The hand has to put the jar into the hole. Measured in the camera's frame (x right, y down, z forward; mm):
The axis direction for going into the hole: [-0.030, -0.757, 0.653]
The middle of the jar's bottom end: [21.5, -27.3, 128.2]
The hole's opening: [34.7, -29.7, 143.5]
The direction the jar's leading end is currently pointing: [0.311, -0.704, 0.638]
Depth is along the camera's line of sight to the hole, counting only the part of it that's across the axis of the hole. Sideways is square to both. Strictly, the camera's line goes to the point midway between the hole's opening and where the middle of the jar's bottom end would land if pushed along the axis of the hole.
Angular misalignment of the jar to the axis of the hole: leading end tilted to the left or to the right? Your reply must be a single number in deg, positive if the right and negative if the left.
18
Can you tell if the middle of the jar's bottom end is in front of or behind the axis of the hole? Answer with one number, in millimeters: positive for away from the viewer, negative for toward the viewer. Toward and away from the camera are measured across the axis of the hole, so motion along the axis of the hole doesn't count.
-14
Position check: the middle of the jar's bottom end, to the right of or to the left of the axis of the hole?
Left
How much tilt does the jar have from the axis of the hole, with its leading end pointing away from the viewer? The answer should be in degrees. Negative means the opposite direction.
9
